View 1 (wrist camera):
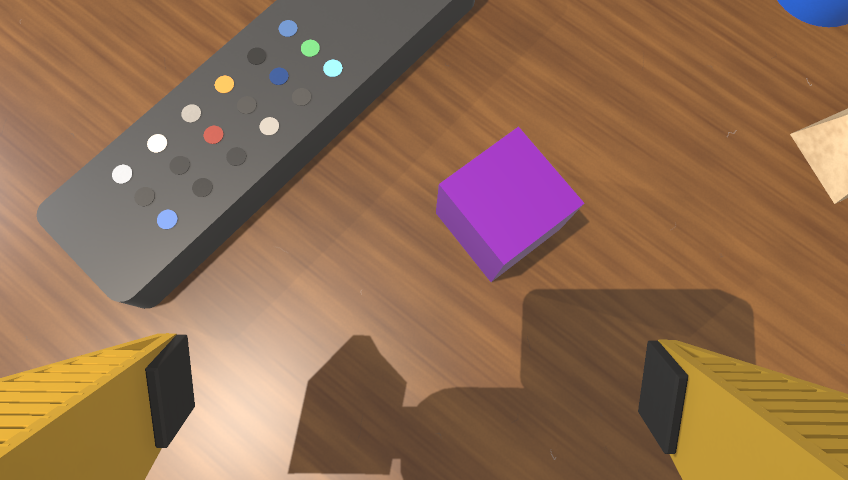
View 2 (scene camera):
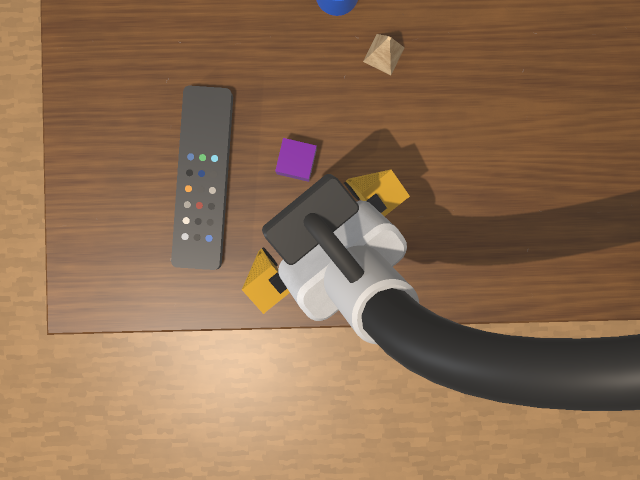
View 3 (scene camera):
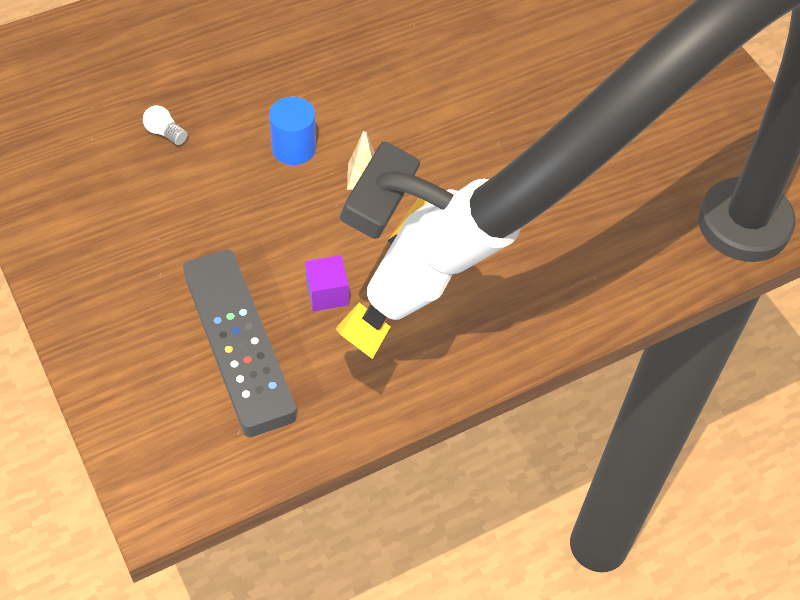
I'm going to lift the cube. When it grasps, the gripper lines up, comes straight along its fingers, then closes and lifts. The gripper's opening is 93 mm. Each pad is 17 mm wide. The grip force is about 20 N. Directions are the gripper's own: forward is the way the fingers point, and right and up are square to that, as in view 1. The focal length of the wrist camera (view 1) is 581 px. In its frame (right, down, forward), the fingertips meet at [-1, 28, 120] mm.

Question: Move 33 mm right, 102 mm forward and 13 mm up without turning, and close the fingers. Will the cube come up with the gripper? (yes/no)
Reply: yes
